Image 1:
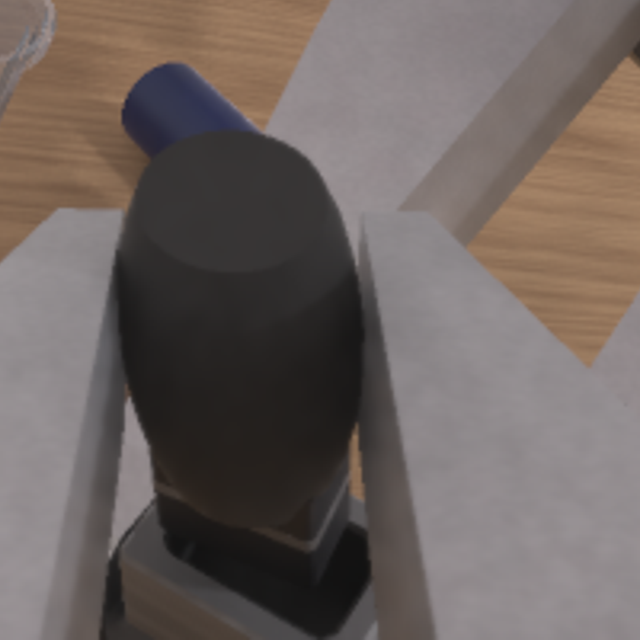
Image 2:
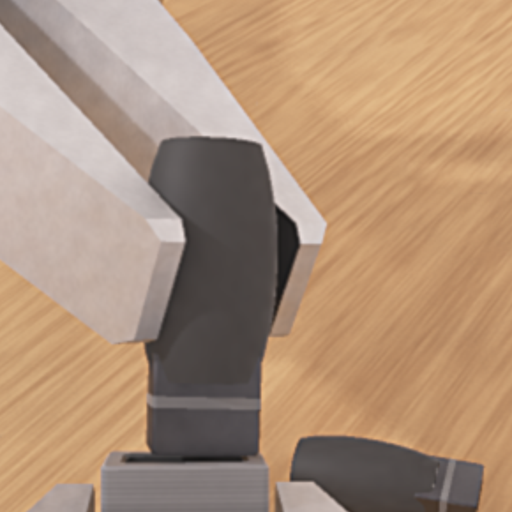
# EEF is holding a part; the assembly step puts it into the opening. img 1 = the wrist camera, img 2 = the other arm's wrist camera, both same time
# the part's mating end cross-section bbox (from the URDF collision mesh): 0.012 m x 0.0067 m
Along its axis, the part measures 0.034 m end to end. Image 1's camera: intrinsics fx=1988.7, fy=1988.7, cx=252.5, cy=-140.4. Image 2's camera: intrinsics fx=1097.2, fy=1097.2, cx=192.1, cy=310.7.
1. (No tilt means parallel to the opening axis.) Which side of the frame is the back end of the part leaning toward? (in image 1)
Left

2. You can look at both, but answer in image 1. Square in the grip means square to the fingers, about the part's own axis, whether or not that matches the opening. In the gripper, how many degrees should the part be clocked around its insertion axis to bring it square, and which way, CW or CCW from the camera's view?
25° CCW

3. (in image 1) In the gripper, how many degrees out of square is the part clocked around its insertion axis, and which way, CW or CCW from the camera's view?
25° CW

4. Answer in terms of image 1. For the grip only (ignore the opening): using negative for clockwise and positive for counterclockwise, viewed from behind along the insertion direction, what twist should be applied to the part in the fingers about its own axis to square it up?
25°

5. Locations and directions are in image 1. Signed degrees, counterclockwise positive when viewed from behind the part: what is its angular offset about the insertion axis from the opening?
+7

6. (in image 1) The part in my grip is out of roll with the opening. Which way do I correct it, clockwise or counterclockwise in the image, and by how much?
Clockwise, by 7°.

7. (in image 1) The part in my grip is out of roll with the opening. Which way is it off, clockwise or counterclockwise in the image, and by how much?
Counterclockwise, by 7°.

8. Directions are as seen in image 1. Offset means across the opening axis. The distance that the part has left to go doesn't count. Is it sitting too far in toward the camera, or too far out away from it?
Too far out away from it

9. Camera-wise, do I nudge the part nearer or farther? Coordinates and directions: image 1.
nearer

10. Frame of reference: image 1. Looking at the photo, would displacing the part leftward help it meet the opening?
No
